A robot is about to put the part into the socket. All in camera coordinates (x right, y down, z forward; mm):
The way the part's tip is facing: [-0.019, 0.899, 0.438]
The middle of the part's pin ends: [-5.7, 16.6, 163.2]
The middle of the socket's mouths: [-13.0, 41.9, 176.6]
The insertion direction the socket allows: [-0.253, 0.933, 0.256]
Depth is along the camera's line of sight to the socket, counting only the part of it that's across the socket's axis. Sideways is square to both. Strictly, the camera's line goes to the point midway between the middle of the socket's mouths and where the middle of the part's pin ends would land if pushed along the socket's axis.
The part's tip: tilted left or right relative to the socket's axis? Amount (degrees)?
right, 13°
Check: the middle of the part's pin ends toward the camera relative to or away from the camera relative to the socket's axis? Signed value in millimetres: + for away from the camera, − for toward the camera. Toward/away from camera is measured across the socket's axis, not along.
-6.2
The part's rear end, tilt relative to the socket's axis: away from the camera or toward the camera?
toward
